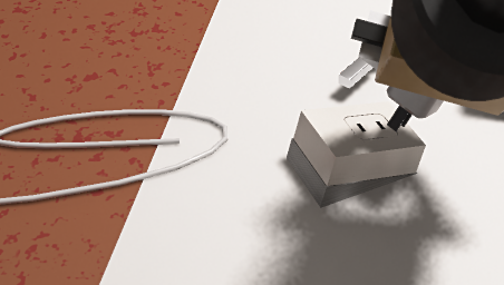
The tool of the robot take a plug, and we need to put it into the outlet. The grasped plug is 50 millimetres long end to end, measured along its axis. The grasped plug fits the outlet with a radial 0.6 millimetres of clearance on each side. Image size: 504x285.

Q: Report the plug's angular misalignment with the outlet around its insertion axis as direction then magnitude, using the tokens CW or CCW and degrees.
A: CCW 31

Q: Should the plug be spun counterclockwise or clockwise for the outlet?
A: Clockwise

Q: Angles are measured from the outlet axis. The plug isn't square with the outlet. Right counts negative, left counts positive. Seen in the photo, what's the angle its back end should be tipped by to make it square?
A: 14°

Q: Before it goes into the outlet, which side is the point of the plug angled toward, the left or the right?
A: It's angled toward the left.

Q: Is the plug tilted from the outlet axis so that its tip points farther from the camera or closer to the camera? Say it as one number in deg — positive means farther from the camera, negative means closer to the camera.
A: -12

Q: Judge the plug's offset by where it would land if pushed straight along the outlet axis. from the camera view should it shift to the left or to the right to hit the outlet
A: to the left

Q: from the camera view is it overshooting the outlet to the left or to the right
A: to the right

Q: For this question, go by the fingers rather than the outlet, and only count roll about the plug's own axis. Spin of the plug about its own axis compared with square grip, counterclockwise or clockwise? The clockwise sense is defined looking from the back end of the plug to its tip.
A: Clockwise

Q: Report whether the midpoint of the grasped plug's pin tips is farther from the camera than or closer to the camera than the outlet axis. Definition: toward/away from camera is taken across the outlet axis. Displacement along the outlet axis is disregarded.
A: Closer

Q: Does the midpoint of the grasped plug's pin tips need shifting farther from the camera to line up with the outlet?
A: Yes

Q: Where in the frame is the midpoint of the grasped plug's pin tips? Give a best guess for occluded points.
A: (395, 126)

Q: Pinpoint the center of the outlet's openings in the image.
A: (370, 126)

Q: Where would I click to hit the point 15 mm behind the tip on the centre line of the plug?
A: (410, 103)

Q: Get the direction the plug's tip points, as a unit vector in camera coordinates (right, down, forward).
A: [-0.50, 0.81, 0.30]

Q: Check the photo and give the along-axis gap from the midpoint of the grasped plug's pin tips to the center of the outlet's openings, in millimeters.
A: 14.1

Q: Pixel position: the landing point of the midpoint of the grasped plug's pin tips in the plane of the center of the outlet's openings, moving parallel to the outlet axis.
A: (388, 146)

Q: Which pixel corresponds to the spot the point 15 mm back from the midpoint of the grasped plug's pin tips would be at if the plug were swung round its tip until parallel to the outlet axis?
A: (403, 103)

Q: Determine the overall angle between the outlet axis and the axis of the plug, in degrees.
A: 18
